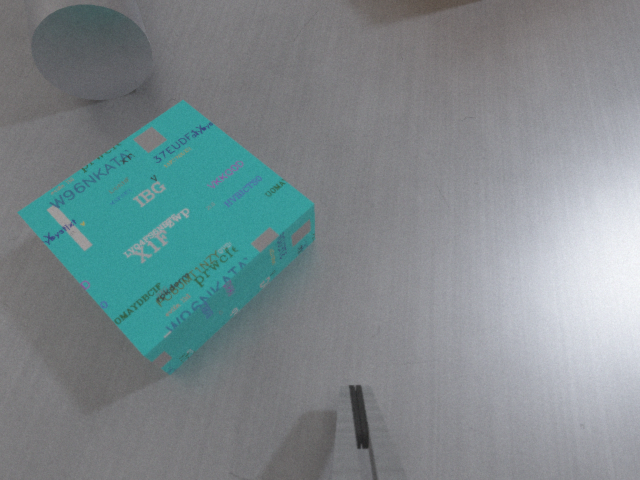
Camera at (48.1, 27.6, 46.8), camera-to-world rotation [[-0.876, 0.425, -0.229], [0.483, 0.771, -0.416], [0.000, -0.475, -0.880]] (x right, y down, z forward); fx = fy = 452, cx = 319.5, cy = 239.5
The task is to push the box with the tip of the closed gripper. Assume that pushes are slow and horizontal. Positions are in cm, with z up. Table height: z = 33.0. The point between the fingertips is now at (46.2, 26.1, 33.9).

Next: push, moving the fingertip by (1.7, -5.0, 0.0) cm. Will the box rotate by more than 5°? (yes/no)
no

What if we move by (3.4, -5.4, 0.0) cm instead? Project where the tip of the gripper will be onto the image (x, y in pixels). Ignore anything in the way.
(169, 286)

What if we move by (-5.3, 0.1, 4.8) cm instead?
(595, 225)
